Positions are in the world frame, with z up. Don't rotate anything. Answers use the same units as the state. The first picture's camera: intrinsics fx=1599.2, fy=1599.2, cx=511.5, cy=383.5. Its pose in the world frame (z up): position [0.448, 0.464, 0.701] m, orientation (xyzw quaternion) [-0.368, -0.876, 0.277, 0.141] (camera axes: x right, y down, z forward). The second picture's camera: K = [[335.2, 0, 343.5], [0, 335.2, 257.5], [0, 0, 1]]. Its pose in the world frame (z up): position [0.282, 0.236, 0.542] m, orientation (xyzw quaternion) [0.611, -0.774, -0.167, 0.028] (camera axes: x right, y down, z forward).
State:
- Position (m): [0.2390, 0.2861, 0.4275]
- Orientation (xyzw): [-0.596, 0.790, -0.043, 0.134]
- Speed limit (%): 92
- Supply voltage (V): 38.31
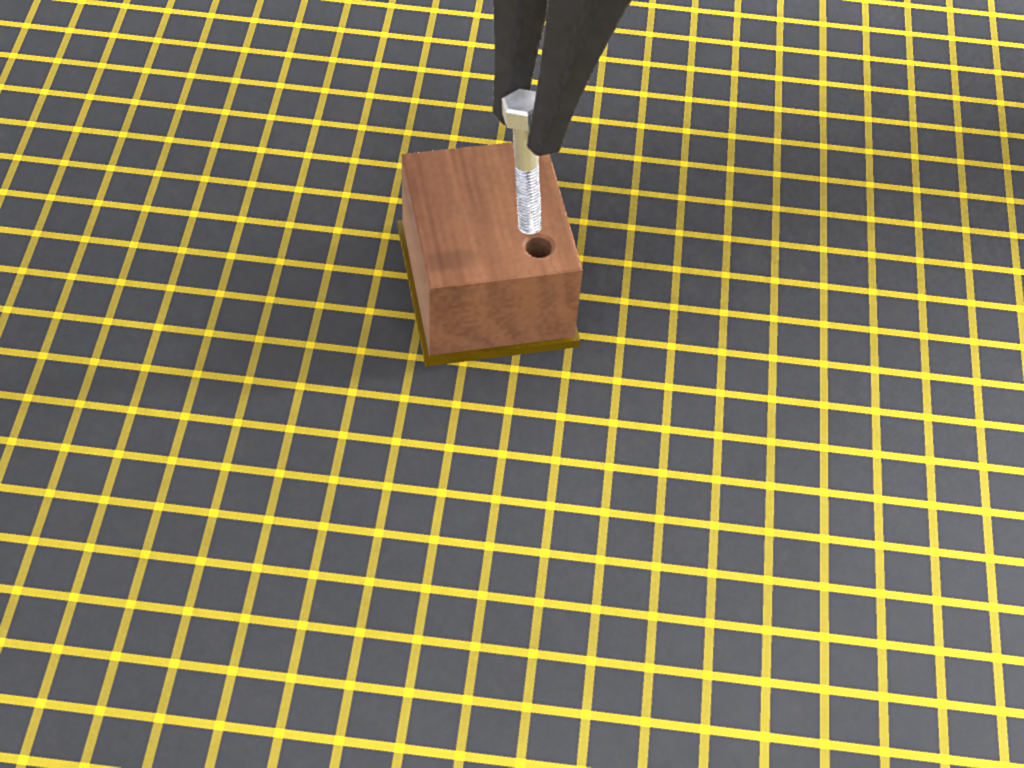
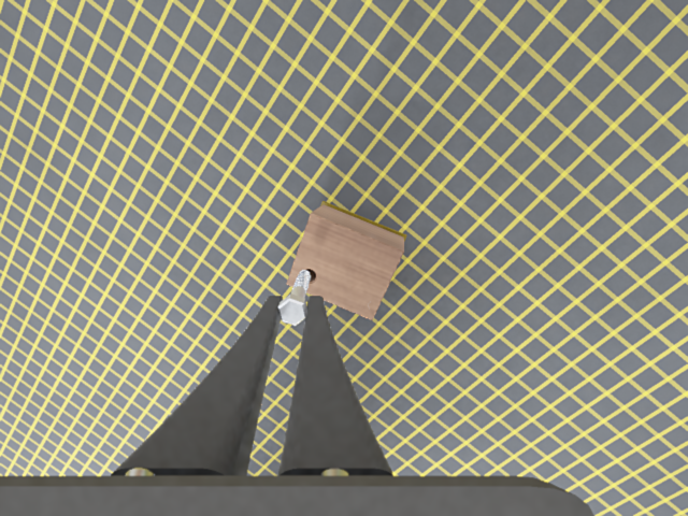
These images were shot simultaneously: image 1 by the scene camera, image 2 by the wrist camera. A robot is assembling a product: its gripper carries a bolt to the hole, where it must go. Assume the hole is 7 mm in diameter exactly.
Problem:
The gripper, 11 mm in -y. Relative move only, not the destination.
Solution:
[0.0000, -0.0110, 0.0000]
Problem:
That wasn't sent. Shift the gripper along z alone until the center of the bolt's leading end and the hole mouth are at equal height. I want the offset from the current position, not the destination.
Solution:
[0.0000, 0.0000, -0.0086]
